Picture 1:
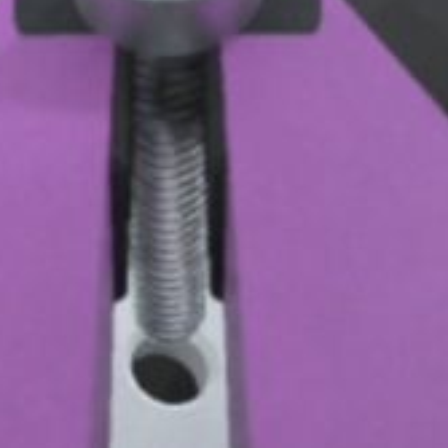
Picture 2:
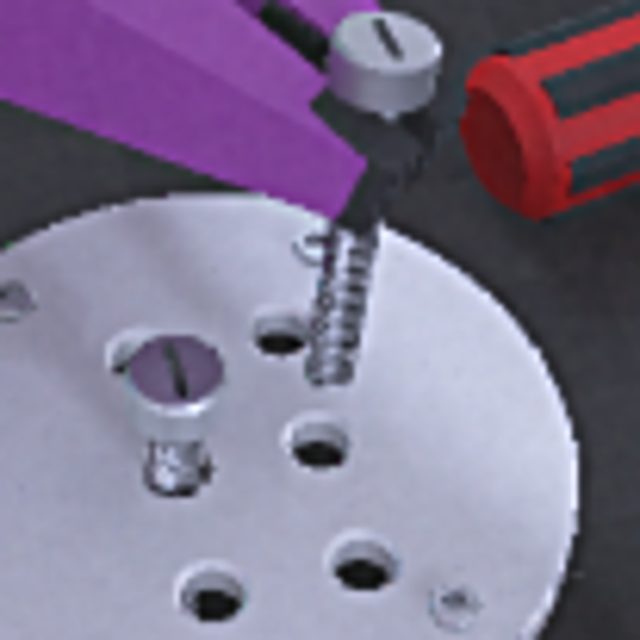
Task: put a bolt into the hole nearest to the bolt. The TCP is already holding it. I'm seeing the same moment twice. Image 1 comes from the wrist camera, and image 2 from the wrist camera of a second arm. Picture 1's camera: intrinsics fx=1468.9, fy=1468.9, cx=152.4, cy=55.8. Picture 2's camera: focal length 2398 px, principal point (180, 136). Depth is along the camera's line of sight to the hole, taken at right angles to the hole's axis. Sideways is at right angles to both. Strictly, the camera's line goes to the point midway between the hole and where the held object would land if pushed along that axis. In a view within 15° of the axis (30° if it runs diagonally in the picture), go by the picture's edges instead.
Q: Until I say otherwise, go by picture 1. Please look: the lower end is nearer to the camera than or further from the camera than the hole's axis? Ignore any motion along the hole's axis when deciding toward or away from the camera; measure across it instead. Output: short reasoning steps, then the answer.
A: Picture 1: lower end at (169, 314), hole at (171, 363)
Picture 2: lower end at (328, 376), hole at (320, 440)
Let g be the gap along the axis, d the offset away from picture 1's camera, and s the offset to the right in picture 1
s ≈ -1.8 mm
In picture 1 it looks 3.5 mm out along the axis: 0.52 g + 0.85 d + 0.01 s = 3.5
In picture 2 it looks 7.2 mm out along the axis: 0.62 g - 0.56 d - 0.55 s = 7.2
Solving: g = 8.9 mm, d = -1.3 mm
Answer: Nearer

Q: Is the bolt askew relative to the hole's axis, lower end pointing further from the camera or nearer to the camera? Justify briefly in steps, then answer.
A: Lower end at (169, 314)
30 mm back along its center line: (168, 82)
If it were straight, that would be at (267, 82)
The difference has a component of 32.1 px nearer to the camera
At about 11.38 px/mm, that's 32.1 / 11.38 = 2.8 mm
Its top leans asin(2.8 / 30) = 5° that way, so its lower end points further from the camera
Answer: Further

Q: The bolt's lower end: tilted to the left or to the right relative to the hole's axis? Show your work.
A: Lower end at (169, 314)
30 mm back along its center line: (168, 82)
If it were straight, that would be at (267, 82)
The difference has a component of 89.8 px to the left
At about 15.29 px/mm, that's 89.8 / 15.29 = 5.9 mm
Its top leans asin(5.9 / 30) = 11° that way, so its lower end points to the right
Answer: Right

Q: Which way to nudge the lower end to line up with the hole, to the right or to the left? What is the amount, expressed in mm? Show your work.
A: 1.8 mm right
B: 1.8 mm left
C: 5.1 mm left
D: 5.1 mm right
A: Lower end at (169, 314), hole at (171, 363)
Gap along the axis ≈ 8.9 mm
Pushed straight in, it lands at (147, 367)
Its miss has a component of 21.4 px to the left
Scale that way ≈ 11.73 px/mm
Offset = 21.4 / 11.73 = 1.8 mm
Answer: A

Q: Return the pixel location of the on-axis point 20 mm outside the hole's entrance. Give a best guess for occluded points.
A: (228, 236)

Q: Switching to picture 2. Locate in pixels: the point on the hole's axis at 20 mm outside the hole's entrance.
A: (328, 327)

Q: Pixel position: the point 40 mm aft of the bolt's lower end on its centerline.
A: (379, 79)

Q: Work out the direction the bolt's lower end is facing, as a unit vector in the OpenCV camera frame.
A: [-0.10, 0.83, 0.55]

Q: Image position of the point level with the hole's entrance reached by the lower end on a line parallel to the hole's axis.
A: (324, 425)

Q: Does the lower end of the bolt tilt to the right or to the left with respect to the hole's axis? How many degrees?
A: Left, 4°

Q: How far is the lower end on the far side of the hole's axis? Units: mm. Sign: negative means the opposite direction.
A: 2.2

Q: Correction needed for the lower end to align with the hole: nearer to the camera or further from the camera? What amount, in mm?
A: Nearer, 2.2 mm
